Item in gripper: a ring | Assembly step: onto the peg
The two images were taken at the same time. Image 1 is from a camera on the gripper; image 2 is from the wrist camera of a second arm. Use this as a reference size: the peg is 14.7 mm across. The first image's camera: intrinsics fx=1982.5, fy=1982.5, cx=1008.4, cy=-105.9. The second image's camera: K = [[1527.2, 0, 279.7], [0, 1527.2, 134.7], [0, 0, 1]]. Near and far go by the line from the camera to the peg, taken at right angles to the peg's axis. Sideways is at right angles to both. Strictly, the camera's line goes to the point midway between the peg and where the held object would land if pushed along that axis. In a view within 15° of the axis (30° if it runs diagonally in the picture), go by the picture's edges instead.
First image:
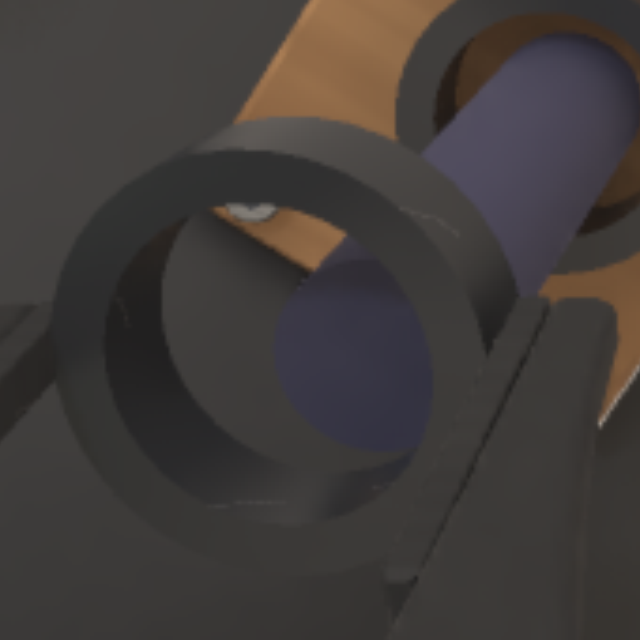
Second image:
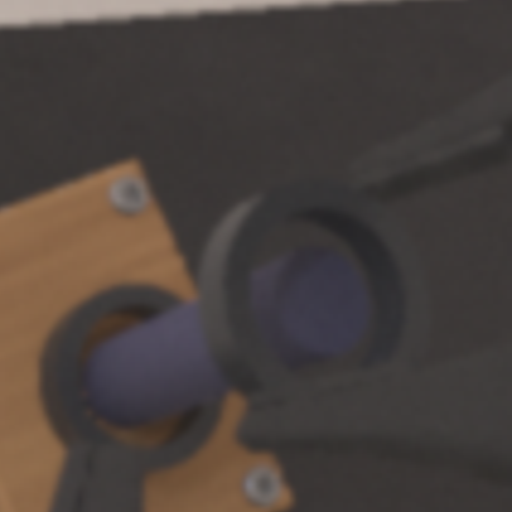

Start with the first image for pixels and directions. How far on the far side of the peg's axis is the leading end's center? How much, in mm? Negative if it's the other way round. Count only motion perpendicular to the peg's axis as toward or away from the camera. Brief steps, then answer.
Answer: The first image: leading end at [316, 321], peg at [376, 356]
The second image: leading end at [300, 305], peg at [323, 300]
Let g be the gap along the axis, d the offset away from the first image's camera, and s the offset to the right in the first image
s ≈ -4.8 mm
In the first image it looks 0.4 mm out along the axis: 0.51 g + 0.86 d + 0.03 s = 0.4
In the second image it looks -3.0 mm out along the axis: 0.6 g - 0.04 d + 0.8 s = -3.0
Solving: g = 1.4 mm, d = -0.2 mm
=> -0.2

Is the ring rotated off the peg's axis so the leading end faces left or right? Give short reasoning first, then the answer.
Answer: Leading end at [316, 321]
10 mm back along its center line: [248, 384]
If it were straight, that would be at [261, 385]
The difference has a component of 11.0 px left
At about 15.55 px/mm, that's 11.0 / 15.55 = 0.7 mm
Its tail end leans asin(0.7 / 10) = 4° that way, so its leading end points right
=> Right

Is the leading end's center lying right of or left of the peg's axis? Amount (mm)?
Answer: Left, 4.8 mm

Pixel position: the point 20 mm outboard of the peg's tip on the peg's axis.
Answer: [269, 497]

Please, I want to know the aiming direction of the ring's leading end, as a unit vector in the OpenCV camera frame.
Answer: [0.10, -0.20, 0.97]

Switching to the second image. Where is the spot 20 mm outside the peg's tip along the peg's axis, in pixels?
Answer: [414, 261]

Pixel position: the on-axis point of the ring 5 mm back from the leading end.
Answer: [320, 299]

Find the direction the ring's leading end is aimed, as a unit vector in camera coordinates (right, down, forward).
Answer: [-0.49, 0.25, 0.83]

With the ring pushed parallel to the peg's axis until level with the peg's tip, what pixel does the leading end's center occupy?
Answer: [294, 308]

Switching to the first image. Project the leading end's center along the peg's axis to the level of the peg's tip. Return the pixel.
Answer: [323, 313]
